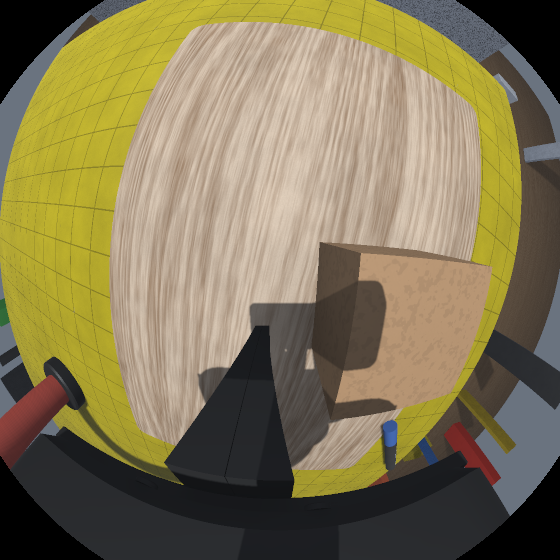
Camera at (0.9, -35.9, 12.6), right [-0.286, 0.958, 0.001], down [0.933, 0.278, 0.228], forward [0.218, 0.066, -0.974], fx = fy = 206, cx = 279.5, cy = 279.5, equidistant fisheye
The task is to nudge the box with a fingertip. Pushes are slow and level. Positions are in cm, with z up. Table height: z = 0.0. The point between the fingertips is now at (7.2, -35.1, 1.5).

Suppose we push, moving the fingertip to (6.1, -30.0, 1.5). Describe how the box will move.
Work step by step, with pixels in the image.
The push goes from (263, 337) to (345, 341).
In the image, it goes mostly right.
The center of mass is at (391, 317). Projected to the push's height, it's at (377, 306).
The push's line passes below the center of mass.
Pushing right, below the center of mass, turns it counterclockwise.
Answer: It slides, and turns counterclockwise by about 10° (seen from above).

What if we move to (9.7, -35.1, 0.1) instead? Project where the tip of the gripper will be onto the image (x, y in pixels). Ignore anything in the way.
(255, 357)

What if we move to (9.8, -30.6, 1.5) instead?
(315, 382)

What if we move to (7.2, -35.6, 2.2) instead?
(253, 341)
